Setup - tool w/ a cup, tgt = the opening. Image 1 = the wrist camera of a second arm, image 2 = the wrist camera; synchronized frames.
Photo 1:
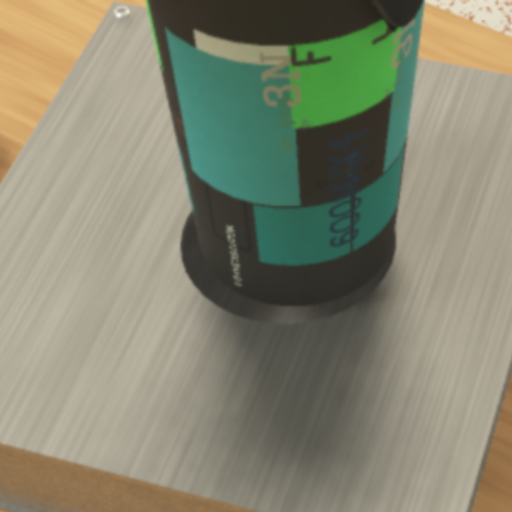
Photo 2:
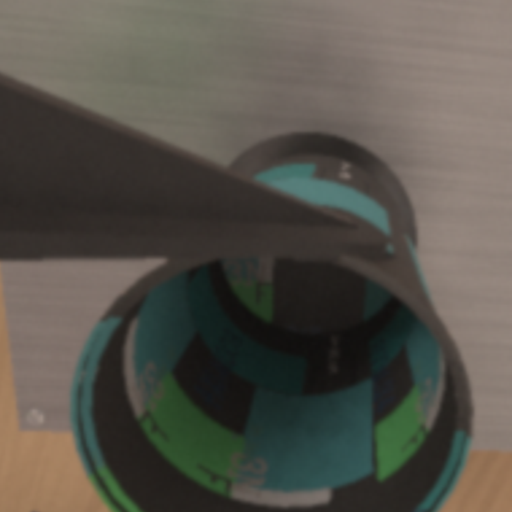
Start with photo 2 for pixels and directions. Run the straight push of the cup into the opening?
Yes. It's lined up and straight, so guide it straight in.
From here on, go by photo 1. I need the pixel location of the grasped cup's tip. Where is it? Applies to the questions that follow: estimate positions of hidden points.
(296, 231)
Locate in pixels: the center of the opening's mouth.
(288, 239)
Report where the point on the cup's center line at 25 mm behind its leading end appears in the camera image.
(293, 155)
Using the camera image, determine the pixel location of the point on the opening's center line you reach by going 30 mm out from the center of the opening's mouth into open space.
(282, 148)
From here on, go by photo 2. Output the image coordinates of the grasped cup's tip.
(314, 249)
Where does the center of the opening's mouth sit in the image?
(312, 238)
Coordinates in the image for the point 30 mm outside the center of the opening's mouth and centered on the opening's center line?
(304, 274)
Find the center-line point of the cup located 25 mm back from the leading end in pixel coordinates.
(307, 280)
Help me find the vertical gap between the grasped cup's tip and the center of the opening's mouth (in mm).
2.9
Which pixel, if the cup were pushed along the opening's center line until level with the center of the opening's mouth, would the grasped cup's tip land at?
(314, 246)
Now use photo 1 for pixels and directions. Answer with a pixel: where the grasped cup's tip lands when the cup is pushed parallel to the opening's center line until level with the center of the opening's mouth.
(297, 239)
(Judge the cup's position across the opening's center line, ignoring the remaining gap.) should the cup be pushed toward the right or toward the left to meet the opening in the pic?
toward the left
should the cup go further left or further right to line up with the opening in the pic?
further left
